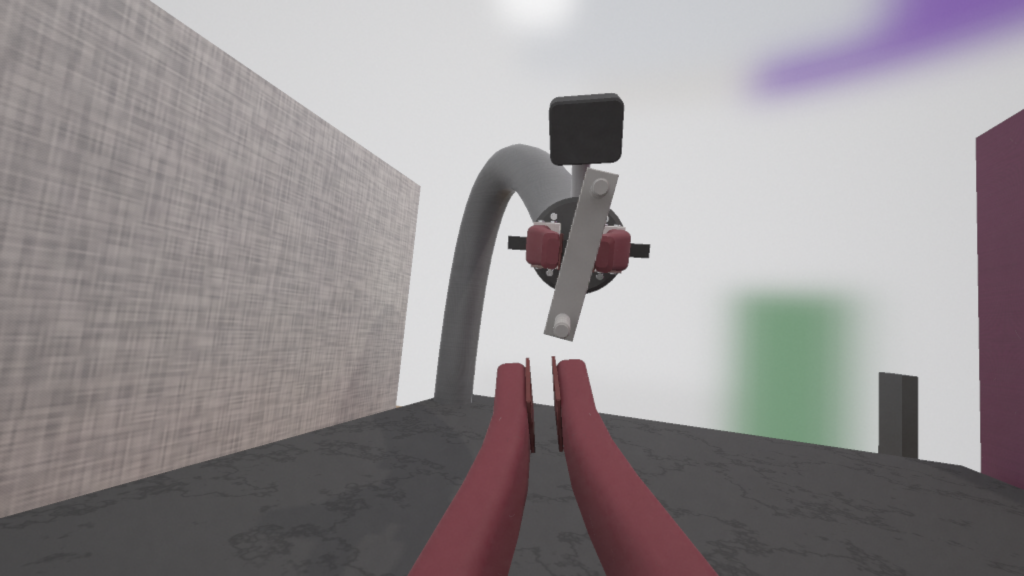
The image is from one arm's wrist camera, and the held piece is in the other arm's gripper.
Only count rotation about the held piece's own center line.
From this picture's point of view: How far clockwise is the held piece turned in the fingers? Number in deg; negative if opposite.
+10

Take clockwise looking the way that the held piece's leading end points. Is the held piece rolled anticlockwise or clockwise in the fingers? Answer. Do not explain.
Anticlockwise

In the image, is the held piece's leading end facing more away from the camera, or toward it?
Toward
